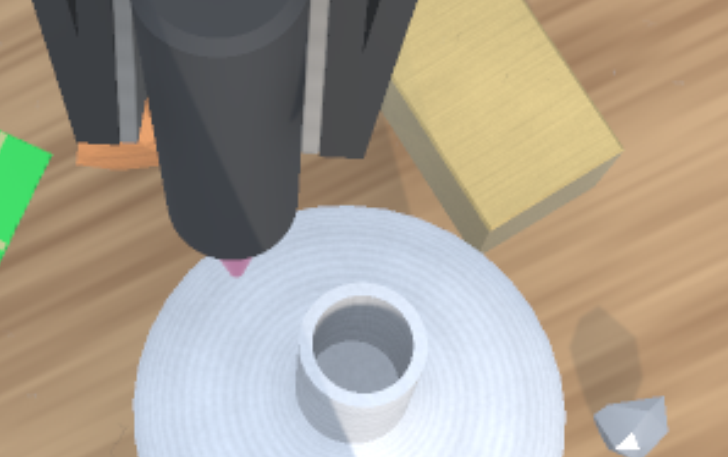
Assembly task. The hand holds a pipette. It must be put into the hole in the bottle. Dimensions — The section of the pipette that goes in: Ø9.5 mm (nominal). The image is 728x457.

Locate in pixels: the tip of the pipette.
(236, 269)
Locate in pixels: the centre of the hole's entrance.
(362, 343)
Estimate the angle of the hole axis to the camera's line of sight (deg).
16°
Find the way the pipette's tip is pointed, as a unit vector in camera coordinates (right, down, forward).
[0.04, 0.34, 0.94]
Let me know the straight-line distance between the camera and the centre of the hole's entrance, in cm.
19.0 cm
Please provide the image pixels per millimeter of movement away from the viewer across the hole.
7.5
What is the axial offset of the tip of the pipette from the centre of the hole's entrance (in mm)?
21 mm
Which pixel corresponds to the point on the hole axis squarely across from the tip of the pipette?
(374, 296)
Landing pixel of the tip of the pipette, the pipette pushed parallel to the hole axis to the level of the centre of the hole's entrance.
(239, 319)
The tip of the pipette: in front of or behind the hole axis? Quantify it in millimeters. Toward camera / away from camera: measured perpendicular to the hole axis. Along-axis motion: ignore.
behind, 2 mm
